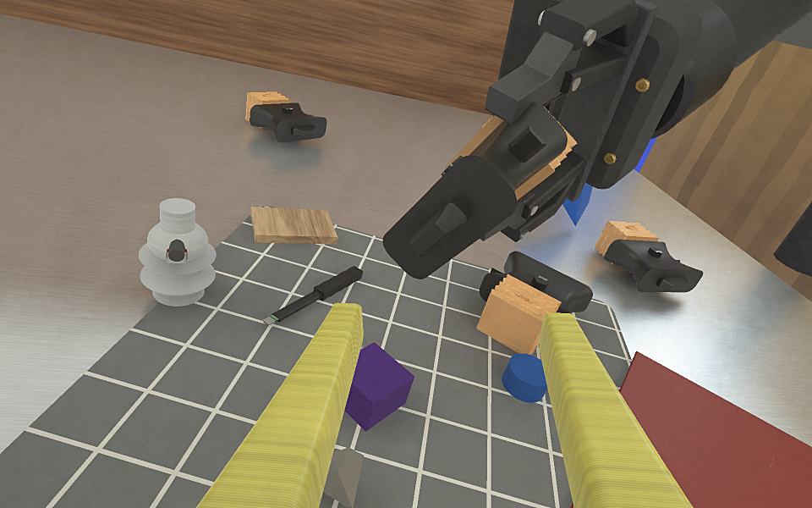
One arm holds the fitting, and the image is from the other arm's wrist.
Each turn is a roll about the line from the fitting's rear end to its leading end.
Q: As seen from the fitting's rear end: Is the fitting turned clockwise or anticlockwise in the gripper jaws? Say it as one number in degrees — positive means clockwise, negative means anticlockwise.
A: -29

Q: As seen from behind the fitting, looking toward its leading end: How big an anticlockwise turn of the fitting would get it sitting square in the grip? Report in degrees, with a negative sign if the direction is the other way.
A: -29

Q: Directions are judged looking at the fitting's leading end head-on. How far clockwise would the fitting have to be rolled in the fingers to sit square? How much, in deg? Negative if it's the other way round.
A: -29
